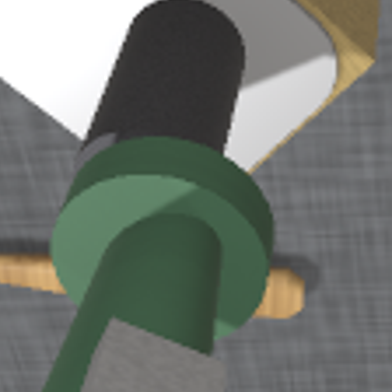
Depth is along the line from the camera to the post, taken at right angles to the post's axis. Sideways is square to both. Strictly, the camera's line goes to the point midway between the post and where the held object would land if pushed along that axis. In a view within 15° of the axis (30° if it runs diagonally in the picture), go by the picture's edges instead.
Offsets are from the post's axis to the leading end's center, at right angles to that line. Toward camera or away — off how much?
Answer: 3 mm toward the camera.

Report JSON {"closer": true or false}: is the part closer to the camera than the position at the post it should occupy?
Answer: {"closer": true}

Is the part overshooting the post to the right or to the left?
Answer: right
